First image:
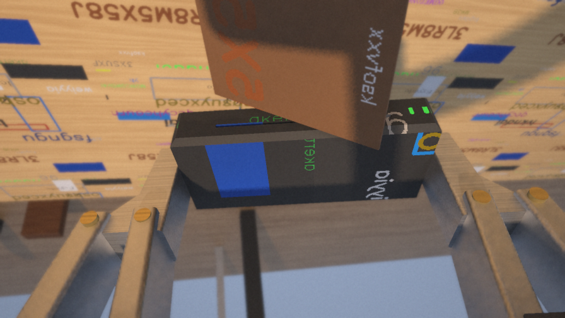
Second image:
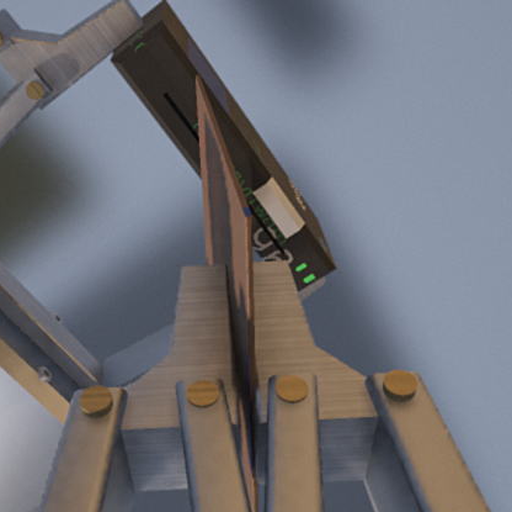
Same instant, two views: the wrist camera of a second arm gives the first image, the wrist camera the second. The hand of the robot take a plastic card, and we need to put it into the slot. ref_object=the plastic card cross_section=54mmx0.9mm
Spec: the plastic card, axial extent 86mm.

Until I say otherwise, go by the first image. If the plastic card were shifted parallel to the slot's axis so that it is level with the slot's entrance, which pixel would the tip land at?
[289, 132]

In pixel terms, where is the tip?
[288, 119]

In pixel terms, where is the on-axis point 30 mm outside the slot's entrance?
[301, 30]

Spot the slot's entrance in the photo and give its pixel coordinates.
[302, 120]

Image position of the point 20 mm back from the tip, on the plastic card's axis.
[286, 55]

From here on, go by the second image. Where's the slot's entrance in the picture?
[228, 179]

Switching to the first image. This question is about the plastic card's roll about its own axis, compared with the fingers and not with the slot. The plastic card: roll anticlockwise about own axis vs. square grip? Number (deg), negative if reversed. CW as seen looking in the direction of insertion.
0

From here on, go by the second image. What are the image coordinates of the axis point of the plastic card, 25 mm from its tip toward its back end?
[213, 224]

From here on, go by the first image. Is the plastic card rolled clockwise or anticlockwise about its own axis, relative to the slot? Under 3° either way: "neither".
Clockwise

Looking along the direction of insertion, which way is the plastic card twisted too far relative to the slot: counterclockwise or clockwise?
clockwise

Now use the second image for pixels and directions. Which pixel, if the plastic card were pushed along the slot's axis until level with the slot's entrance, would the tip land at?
[203, 177]

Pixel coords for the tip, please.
[203, 185]

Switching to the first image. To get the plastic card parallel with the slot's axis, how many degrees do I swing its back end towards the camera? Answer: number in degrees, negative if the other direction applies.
4

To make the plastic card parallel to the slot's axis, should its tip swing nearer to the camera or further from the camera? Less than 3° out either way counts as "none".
Further

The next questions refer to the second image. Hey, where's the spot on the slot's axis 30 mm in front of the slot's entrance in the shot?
[234, 228]

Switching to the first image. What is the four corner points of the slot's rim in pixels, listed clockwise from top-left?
[219, 124], [387, 114], [388, 117], [218, 127]

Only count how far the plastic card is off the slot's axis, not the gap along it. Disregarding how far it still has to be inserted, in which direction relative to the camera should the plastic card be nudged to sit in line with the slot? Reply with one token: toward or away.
away

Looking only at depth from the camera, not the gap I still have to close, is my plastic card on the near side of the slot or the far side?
It's on the near side.

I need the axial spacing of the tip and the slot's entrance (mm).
6

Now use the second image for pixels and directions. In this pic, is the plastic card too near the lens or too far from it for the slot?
Too near

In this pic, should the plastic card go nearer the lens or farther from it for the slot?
Farther
